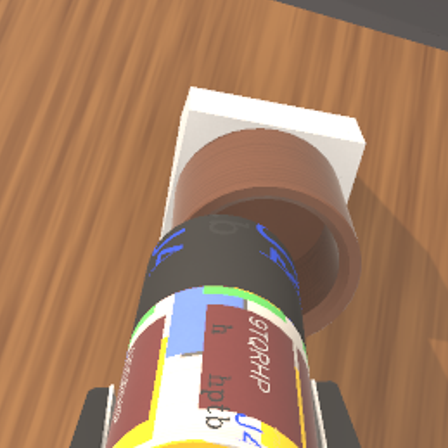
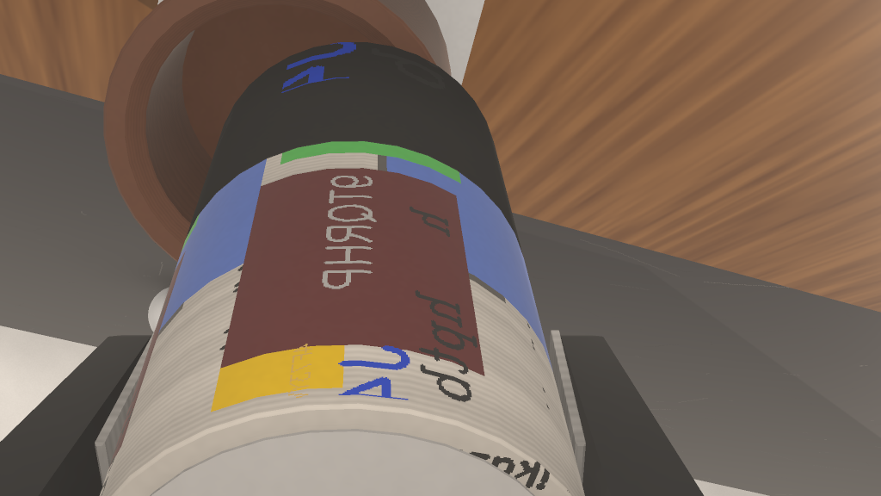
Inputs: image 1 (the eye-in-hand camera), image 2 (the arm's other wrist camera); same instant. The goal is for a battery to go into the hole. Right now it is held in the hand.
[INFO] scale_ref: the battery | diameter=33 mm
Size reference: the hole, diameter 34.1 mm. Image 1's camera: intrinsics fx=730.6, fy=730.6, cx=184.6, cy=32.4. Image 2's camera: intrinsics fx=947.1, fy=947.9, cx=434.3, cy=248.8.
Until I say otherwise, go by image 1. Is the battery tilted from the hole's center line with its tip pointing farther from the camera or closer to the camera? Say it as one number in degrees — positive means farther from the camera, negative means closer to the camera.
5
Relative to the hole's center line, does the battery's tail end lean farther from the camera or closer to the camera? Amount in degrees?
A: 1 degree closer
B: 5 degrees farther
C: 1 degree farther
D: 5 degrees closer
D
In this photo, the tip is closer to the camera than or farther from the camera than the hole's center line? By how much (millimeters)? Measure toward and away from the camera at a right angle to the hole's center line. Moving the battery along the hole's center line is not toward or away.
Closer, 1.6 mm
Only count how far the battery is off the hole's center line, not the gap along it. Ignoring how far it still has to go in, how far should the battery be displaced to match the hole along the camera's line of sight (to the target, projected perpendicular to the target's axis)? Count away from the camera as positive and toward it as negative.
+1.6 mm
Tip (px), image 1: (221, 281)
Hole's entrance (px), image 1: (264, 269)
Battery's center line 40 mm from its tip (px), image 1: (213, 423)
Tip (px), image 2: (358, 175)
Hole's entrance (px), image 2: (281, 147)
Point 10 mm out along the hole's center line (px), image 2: (269, 178)
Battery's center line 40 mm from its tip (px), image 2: (351, 394)
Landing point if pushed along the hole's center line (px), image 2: (360, 158)
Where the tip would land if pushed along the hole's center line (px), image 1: (221, 265)
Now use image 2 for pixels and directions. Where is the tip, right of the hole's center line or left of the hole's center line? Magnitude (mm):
Right, 9.7 mm
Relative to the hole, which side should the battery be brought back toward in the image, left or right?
Left
